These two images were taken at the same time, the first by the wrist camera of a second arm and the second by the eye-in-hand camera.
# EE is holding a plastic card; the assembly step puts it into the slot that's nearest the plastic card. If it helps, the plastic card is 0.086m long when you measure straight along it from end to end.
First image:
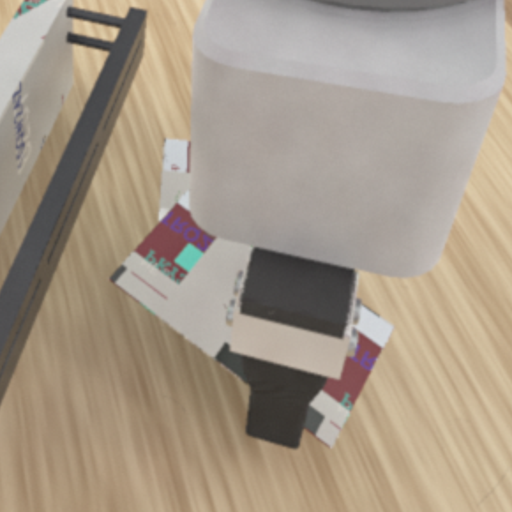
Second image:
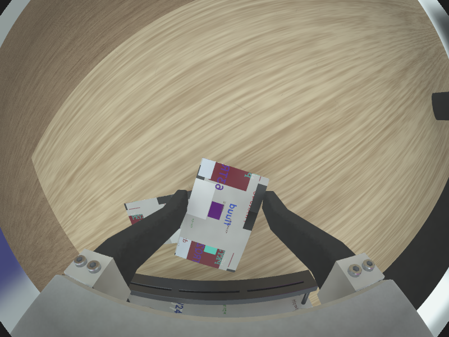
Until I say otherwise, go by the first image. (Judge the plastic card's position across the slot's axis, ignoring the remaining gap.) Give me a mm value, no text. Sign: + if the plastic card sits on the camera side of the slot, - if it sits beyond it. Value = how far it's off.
-8

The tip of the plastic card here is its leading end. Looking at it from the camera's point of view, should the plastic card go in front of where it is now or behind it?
front

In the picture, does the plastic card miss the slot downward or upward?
It misses downward in the picture.

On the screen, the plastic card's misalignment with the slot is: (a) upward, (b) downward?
(b) downward

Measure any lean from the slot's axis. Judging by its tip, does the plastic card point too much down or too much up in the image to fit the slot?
up

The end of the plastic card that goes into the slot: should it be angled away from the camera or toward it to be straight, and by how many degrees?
Toward the camera, 4.6°

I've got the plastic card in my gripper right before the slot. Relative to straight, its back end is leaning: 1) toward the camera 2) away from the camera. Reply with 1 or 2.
1

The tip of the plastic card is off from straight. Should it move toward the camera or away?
toward
